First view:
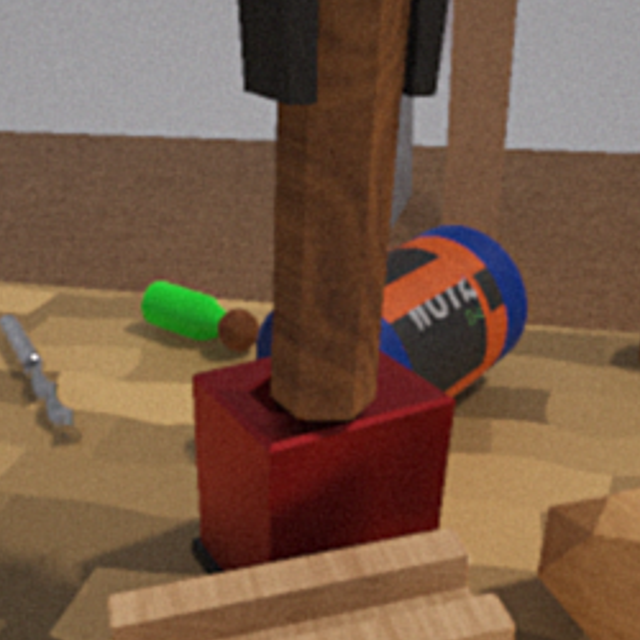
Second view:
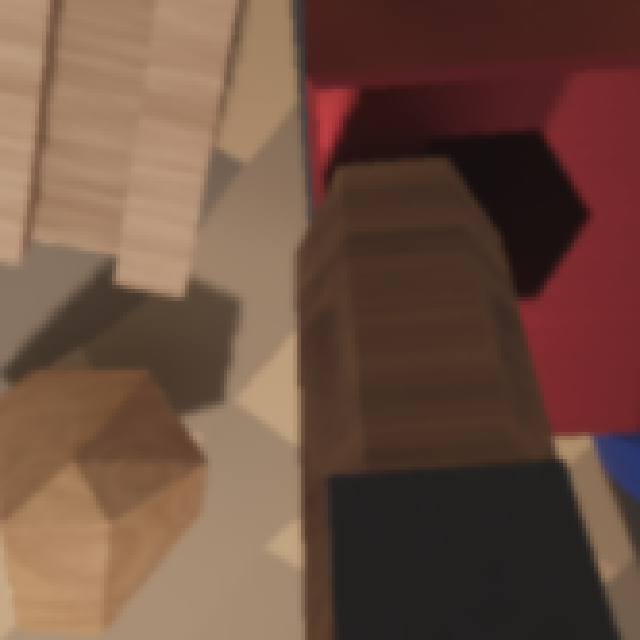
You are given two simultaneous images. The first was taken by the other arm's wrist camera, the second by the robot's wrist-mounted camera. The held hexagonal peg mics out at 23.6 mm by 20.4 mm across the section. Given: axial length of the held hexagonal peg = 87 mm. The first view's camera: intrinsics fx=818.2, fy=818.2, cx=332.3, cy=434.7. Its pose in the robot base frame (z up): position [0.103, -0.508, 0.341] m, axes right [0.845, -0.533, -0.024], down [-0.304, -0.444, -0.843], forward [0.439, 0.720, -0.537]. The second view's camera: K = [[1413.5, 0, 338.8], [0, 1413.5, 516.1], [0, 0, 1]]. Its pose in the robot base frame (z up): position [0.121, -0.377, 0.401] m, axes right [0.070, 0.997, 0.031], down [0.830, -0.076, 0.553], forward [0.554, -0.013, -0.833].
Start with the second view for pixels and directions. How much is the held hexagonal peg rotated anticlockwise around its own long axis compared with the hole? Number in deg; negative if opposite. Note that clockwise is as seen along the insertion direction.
0.6

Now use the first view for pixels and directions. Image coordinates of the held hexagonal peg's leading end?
(323, 399)

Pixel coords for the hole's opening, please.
(298, 391)

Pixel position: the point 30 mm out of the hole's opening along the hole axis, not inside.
(300, 270)

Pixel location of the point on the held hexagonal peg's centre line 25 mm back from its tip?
(328, 294)

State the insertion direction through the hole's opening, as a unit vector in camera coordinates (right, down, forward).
[-0.04, 0.86, 0.50]

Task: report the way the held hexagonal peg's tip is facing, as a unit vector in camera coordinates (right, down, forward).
[-0.05, 0.87, 0.50]

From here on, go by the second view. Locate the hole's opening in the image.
(485, 222)

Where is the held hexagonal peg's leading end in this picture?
(396, 241)

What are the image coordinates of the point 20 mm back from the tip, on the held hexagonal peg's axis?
(409, 333)

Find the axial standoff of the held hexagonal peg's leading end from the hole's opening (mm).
3

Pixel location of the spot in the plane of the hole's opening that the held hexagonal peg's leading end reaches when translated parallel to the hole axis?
(395, 231)

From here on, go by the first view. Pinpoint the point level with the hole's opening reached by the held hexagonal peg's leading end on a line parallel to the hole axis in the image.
(322, 409)

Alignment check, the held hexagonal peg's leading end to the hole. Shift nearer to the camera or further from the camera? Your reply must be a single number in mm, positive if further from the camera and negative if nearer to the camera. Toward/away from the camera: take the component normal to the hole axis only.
9

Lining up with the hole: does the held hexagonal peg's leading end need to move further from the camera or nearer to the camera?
further
